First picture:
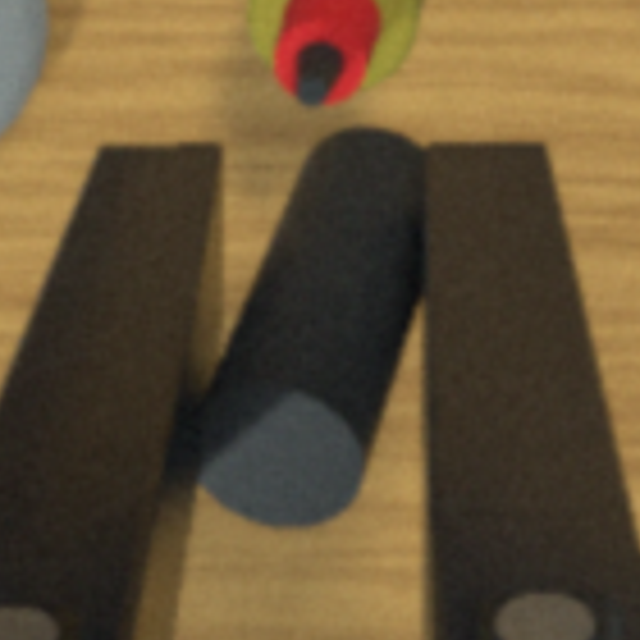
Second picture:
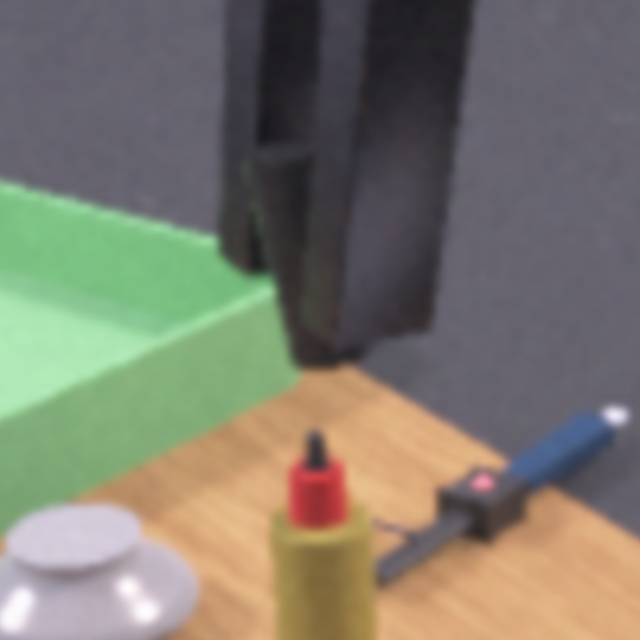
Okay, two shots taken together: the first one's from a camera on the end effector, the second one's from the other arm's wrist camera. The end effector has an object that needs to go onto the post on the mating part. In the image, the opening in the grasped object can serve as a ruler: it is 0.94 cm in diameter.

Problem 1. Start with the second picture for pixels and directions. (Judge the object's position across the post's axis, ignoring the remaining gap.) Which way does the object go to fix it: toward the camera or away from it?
Away from the camera, 6.0 mm.
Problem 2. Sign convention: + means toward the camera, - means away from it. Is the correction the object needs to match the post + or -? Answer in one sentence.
The correction is -.
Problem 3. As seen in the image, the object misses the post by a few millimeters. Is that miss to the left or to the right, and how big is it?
To the right, 3.1 mm
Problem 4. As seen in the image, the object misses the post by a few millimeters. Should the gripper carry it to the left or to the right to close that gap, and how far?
To the left, 3.1 mm
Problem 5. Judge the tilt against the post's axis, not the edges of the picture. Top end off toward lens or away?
away
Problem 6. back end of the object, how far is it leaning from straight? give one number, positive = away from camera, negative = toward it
+3°
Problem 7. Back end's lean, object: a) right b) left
b
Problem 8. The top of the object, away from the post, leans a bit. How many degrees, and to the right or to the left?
9° to the left
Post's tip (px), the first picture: (311, 93)
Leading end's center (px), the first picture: (375, 188)
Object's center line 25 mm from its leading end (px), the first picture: (289, 420)
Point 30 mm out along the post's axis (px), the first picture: (252, 303)
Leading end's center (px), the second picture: (333, 356)
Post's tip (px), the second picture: (314, 433)
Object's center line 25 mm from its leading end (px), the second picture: (293, 175)
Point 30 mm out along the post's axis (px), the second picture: (302, 227)
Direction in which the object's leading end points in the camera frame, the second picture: [0.19, 0.86, 0.47]
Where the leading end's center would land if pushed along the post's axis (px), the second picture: (338, 451)
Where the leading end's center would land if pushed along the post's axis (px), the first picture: (394, 98)
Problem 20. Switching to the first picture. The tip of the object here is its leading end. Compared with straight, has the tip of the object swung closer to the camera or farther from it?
closer
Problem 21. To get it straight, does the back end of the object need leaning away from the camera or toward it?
Toward the camera
